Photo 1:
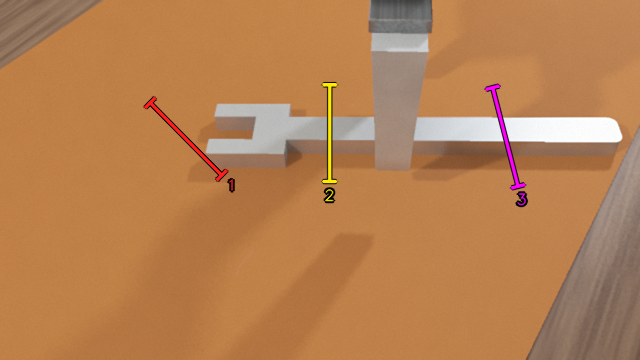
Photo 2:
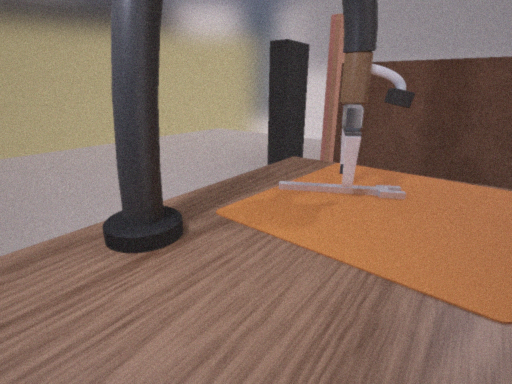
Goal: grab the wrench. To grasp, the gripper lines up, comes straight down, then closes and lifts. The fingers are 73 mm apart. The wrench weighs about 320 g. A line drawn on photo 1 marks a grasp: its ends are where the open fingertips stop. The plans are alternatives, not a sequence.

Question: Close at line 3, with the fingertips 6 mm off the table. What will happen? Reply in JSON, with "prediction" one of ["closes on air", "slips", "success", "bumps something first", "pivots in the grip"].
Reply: {"prediction": "success"}

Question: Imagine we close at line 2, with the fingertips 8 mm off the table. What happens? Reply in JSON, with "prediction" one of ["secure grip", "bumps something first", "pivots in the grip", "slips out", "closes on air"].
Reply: {"prediction": "secure grip"}

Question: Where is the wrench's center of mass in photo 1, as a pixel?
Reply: [392, 135]
